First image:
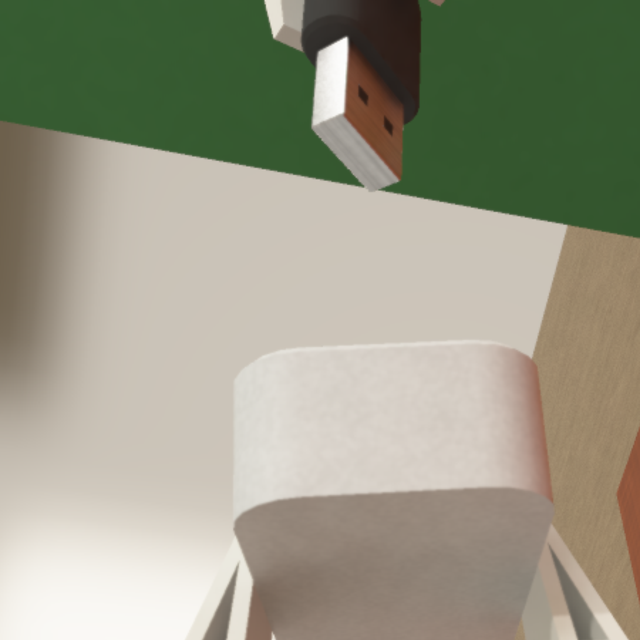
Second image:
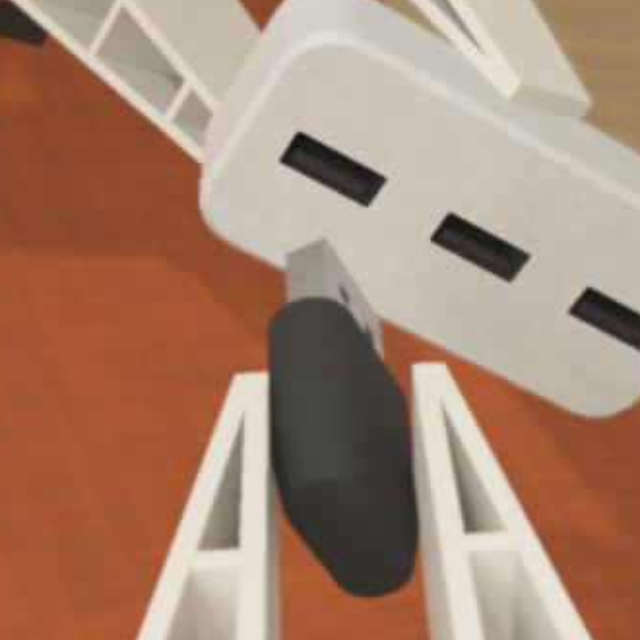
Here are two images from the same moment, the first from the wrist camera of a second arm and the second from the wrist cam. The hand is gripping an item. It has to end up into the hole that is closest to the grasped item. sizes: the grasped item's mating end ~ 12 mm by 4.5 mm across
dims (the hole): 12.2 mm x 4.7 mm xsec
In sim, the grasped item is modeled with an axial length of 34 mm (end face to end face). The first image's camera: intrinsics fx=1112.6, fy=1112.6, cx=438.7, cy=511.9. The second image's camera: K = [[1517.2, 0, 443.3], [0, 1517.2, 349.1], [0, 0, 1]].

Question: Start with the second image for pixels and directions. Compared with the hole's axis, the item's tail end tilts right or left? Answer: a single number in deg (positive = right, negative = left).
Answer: 0
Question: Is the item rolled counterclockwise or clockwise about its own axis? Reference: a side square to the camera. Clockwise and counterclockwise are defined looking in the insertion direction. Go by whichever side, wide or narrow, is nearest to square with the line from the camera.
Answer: counterclockwise
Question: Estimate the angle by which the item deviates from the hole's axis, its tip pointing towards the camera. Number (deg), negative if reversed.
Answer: 6
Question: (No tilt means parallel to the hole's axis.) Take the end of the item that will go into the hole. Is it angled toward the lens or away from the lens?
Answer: Toward the lens
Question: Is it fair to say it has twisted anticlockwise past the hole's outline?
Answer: No
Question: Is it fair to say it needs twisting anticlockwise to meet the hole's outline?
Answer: Yes
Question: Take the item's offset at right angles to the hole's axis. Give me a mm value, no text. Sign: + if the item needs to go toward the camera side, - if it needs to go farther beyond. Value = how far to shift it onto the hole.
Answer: -3
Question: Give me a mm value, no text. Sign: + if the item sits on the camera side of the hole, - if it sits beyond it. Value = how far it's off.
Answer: 3
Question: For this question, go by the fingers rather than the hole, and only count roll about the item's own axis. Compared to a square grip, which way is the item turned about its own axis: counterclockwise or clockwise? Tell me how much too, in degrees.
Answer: 25° counterclockwise
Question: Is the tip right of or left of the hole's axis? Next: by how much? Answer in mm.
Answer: 1 mm left
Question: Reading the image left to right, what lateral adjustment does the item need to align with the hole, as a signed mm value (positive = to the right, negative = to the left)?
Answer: +1 mm
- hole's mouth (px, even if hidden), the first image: x=386, y=399
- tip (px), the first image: x=357, y=155
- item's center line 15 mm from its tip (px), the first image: x=362, y=60
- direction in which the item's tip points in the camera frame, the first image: [-0.01, 0.90, -0.44]
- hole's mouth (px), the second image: x=333, y=170
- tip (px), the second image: x=333, y=287
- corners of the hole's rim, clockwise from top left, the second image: x=298, y=129, x=389, y=178, x=367, y=209, x=277, y=161
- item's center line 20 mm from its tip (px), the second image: x=342, y=424
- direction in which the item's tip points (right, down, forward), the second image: [-0.10, -0.64, 0.77]
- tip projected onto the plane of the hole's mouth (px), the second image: x=325, y=149
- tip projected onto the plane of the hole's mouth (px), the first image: x=369, y=390
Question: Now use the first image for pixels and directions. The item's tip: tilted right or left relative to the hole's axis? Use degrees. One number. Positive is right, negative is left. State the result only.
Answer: -5
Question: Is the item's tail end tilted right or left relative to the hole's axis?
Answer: right
